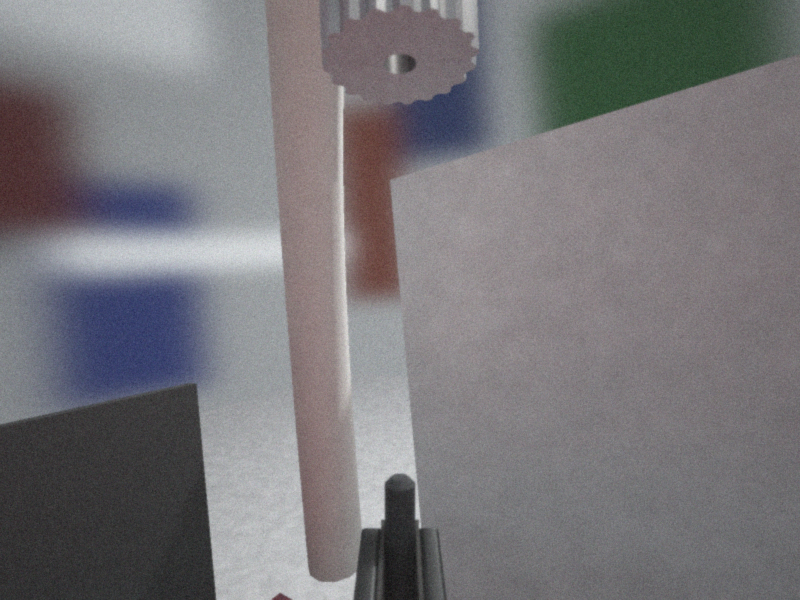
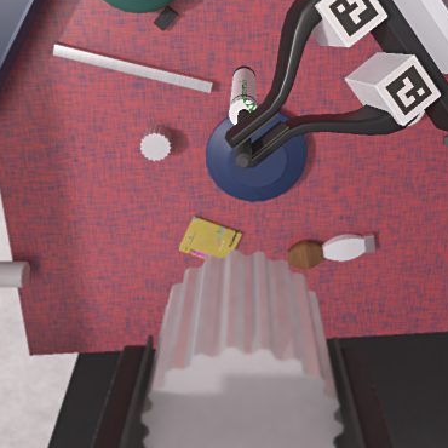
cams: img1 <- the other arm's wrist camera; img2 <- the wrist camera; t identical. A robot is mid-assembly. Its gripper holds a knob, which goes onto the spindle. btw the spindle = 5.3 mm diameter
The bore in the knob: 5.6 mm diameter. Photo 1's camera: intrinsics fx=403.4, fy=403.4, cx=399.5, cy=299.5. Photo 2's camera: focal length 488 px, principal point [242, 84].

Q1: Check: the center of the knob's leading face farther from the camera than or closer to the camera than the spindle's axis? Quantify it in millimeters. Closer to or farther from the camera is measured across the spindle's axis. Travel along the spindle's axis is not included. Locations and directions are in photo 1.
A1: 0 mm
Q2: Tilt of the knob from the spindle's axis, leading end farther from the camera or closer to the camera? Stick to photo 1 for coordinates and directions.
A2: Closer
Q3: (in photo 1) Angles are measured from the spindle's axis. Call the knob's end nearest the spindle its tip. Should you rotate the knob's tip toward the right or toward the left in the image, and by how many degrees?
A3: Toward the left, 2°
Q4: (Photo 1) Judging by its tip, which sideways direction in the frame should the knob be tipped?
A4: Left
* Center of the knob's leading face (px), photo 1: [400, 64]
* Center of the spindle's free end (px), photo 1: [399, 476]
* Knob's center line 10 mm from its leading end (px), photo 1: [397, 7]
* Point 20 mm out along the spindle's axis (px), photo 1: [399, 359]
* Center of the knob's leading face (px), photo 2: [242, 317]
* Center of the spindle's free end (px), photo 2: [243, 162]
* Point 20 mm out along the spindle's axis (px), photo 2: [243, 190]
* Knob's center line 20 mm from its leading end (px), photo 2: [241, 426]
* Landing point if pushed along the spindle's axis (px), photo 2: [243, 162]
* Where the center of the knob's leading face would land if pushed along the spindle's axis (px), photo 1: [400, 476]
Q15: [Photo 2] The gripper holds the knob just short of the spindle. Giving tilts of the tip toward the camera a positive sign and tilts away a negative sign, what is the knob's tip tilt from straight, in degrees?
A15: +3°
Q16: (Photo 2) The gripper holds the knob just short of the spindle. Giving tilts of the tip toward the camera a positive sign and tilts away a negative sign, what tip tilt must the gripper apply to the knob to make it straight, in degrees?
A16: -3°
